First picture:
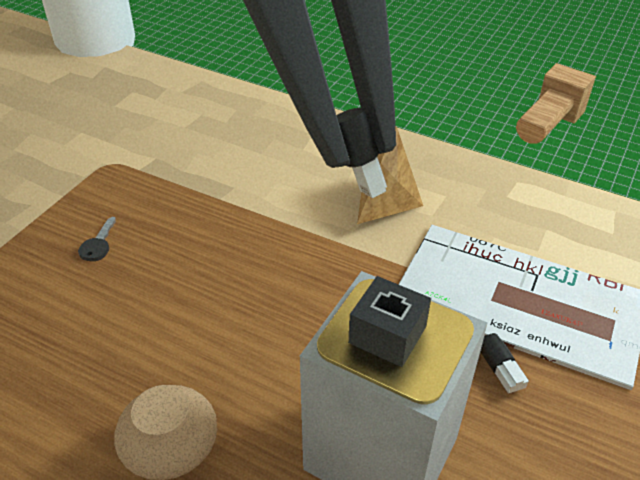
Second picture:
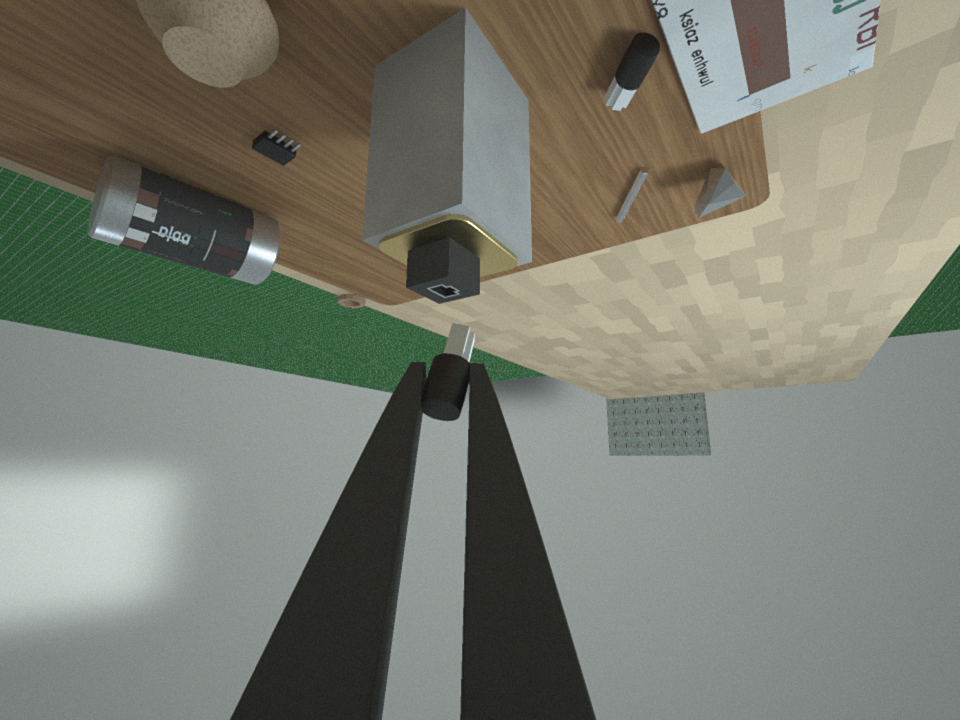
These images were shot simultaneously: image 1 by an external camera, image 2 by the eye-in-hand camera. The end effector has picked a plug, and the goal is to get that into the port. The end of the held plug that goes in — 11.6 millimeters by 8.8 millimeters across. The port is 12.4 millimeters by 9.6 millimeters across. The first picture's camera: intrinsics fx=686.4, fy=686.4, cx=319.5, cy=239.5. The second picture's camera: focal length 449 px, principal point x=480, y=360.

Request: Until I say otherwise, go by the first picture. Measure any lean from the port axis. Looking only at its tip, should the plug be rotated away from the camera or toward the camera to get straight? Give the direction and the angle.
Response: Away from the camera, 15°
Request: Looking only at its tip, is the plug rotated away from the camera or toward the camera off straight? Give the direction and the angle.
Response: Toward the camera, 15°
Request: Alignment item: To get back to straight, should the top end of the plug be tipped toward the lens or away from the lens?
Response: The top end should be tipped 15° toward the lens.
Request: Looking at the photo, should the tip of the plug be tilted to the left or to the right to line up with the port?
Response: To the left.
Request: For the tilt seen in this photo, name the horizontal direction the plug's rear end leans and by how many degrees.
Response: Left, 22°
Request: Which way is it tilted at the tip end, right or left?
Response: right
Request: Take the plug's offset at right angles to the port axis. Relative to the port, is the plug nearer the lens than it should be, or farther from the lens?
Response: Farther
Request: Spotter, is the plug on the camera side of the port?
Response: No
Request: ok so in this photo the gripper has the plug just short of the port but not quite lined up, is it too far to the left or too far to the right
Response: too far to the left
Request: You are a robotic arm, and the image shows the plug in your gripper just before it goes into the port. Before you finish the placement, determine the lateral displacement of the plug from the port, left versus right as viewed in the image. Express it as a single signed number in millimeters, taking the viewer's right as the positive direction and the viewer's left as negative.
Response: -11.4 mm
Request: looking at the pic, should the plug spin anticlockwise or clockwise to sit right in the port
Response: anticlockwise
